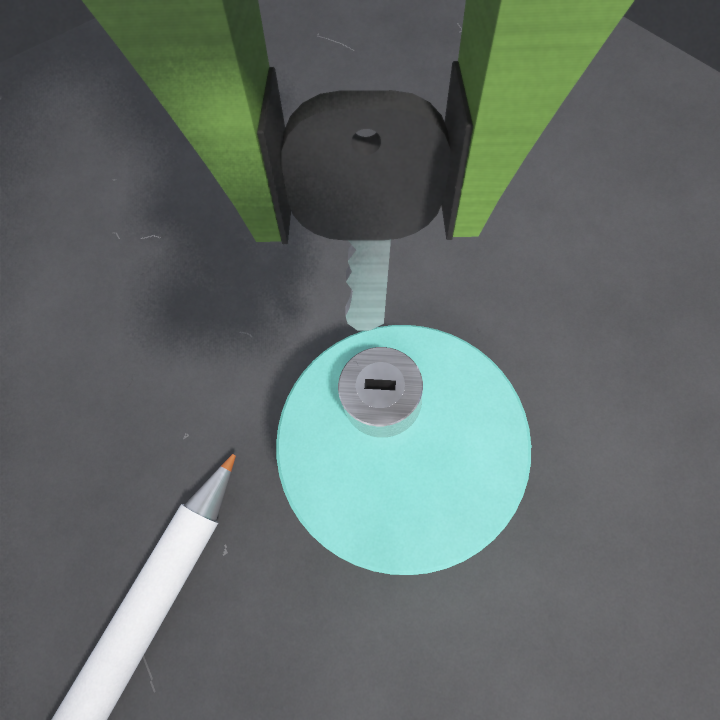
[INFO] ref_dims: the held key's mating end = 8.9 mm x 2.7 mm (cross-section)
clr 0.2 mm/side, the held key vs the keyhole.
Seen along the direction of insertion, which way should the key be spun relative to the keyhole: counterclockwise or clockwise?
It should be spun clockwise.
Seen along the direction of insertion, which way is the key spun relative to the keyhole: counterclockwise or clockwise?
It's spun counterclockwise.
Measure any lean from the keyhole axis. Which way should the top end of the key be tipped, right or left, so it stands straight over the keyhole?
It should be tipped left.
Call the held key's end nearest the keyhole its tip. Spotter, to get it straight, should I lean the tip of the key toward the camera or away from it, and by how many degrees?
Away from the camera, 3°
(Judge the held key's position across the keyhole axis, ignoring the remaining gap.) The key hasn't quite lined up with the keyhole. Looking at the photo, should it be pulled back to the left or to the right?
It should be pulled back to the right.
